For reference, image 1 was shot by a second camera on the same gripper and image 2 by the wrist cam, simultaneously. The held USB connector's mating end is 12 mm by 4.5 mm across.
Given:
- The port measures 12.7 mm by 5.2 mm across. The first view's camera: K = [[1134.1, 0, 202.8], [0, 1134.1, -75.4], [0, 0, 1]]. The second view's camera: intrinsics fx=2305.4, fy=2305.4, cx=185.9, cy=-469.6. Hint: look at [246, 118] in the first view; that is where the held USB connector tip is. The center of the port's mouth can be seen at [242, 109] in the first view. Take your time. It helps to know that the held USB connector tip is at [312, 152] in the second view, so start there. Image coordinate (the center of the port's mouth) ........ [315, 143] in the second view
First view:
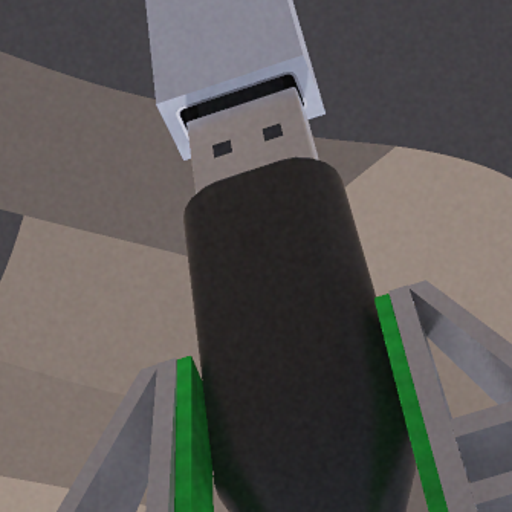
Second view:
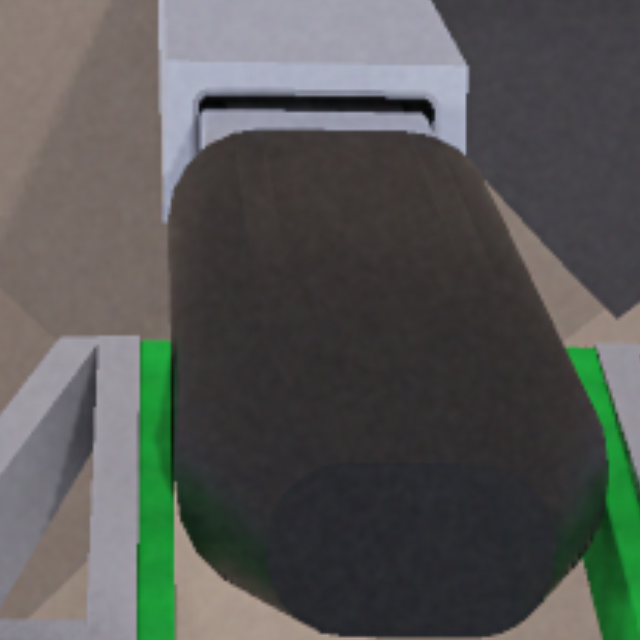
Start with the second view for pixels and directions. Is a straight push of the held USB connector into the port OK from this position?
Yes. It's lined up and straight, so push it straight in.
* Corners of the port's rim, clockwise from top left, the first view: [177, 110], [292, 72], [305, 107], [193, 144]
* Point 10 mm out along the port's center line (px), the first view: [255, 176]
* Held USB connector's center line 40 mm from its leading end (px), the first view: [318, 474]
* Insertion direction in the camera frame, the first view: [-0.10, -0.52, 0.85]
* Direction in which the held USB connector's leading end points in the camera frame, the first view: [-0.10, -0.52, 0.85]
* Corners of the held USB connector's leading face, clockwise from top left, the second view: [200, 108], [426, 112], [424, 196], [198, 192]
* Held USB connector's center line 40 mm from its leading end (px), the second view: [393, 479]
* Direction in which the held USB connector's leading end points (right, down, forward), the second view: [-0.02, -0.02, 1.00]
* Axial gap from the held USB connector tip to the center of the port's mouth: 1.6 mm
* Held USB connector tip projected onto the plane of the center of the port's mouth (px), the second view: [310, 143]
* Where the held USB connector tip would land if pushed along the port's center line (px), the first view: [244, 108]
